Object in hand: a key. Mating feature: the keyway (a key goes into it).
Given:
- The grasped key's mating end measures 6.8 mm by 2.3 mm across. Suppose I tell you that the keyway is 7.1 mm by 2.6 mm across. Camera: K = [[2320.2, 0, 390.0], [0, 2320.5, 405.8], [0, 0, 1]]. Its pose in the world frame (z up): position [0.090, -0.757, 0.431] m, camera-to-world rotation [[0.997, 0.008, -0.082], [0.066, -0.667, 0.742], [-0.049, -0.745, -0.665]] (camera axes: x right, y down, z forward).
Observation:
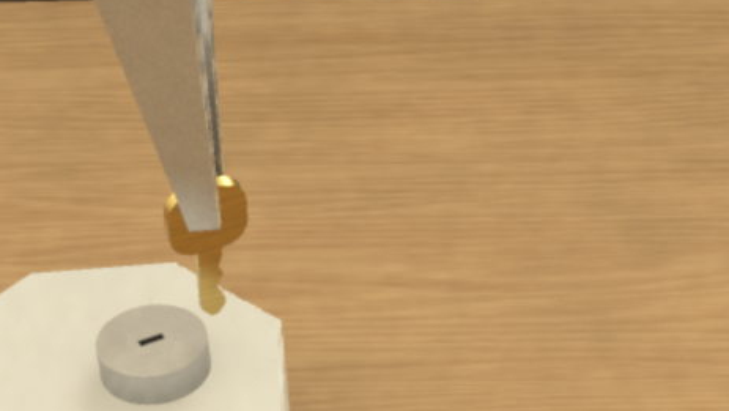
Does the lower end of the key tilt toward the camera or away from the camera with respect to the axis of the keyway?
Away
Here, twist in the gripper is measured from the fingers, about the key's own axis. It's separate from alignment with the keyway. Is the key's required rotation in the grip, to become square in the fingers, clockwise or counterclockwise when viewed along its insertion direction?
Clockwise
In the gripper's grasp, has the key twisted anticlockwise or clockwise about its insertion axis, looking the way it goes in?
Anticlockwise
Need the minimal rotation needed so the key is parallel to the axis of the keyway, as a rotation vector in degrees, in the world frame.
[-6, -3, 0]
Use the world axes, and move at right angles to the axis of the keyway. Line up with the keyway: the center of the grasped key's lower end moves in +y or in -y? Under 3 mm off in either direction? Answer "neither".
-y
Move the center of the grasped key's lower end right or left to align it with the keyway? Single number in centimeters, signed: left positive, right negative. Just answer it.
1.7
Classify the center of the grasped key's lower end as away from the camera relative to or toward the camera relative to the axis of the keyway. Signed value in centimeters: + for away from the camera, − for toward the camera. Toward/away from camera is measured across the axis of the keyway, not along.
0.0
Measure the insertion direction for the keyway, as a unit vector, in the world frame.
[0.00, 0.00, -1.00]
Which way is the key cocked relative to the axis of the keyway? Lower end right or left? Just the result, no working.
Left
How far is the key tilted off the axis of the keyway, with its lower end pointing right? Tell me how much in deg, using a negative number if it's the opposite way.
-2
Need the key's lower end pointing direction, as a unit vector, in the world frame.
[-0.06, 0.10, -0.99]
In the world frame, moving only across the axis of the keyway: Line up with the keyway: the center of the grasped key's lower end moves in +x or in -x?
-x
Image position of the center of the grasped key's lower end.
[213, 311]
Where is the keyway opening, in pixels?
[151, 339]
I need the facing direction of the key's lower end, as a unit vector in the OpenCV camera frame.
[0.00, 0.67, 0.74]
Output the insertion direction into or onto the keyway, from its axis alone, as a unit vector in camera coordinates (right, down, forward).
[0.05, 0.74, 0.67]
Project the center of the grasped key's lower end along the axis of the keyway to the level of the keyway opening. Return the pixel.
[215, 330]
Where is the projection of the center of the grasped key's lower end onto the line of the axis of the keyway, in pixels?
[148, 320]
